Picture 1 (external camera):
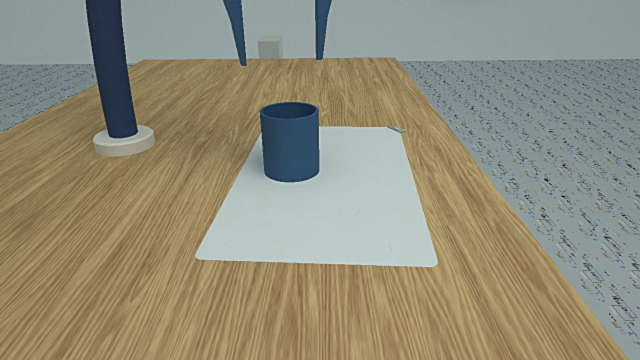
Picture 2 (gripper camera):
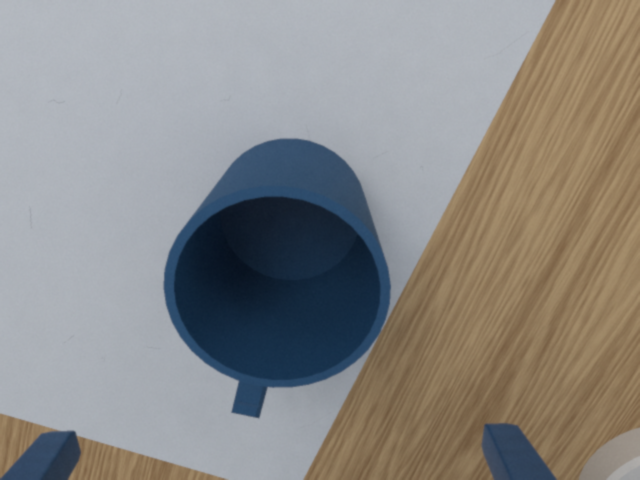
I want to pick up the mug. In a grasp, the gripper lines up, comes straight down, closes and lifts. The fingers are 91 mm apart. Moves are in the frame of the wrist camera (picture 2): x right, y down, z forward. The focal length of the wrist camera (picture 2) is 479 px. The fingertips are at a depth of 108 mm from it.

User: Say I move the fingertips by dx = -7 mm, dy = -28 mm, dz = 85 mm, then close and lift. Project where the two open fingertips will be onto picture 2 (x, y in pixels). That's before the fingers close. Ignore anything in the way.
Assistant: (167, 282) and (392, 278)

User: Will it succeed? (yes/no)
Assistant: yes

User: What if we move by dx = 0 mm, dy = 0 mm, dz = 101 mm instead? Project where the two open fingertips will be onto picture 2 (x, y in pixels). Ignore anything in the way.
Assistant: (195, 344) and (403, 340)

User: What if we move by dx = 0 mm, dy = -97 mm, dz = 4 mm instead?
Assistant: (87, 19) and (476, 11)

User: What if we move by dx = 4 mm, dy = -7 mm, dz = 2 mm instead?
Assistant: (99, 408) and (495, 401)

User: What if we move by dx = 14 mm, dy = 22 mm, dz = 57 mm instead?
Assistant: (202, 436) and (467, 431)
